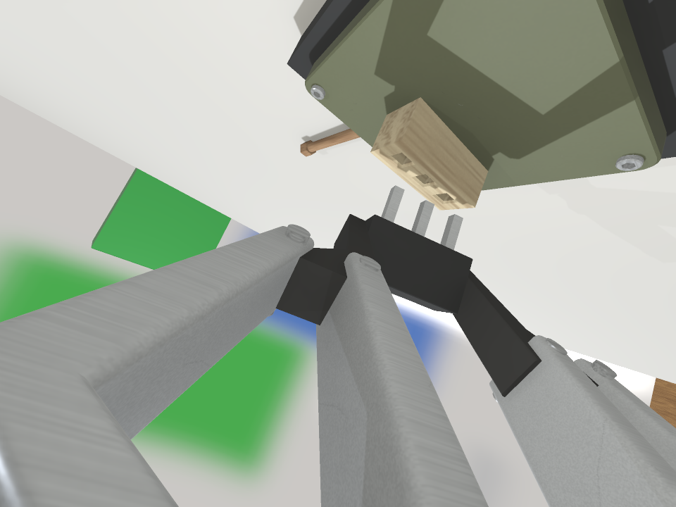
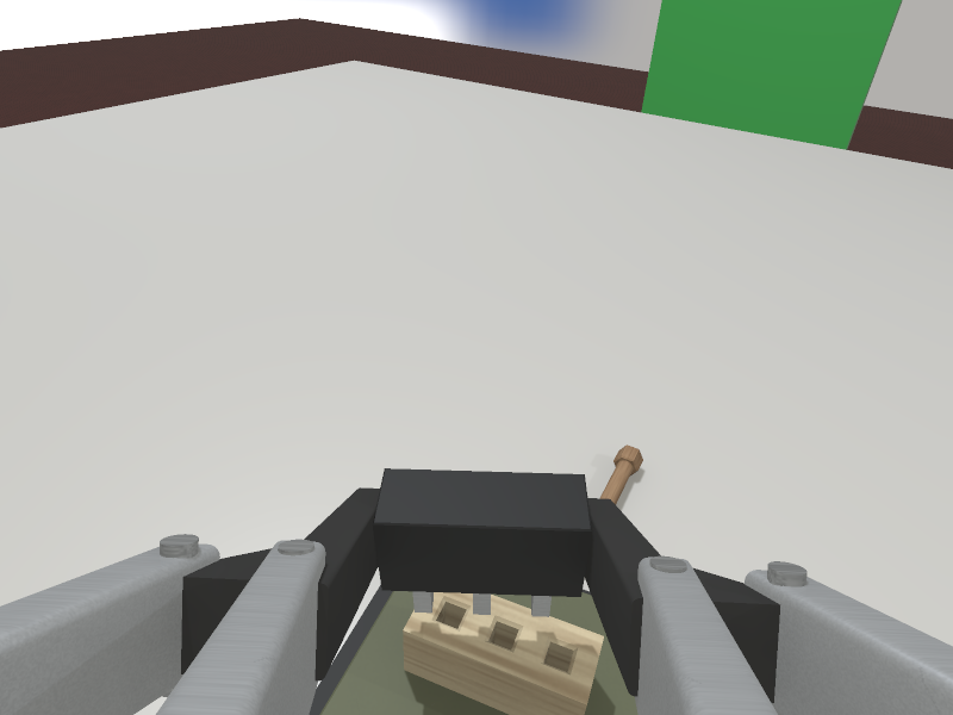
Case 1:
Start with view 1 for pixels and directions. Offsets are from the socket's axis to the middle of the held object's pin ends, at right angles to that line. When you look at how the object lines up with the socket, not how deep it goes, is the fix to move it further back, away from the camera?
No
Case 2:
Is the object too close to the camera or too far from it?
Too far
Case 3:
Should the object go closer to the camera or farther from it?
Closer
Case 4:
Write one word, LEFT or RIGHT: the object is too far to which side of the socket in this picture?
RIGHT
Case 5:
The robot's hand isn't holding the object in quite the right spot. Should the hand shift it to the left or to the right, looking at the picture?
It should shift it to the left.
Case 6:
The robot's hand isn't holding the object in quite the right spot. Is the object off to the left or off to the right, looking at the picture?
It's off to the right.
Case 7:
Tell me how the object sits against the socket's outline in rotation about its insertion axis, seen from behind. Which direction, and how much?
Counterclockwise, 19 degrees
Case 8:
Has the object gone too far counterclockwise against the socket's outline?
Yes
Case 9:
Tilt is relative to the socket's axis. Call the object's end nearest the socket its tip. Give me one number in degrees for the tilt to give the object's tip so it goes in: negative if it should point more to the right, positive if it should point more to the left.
-3°
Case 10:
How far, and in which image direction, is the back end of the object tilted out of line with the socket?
3° to the right
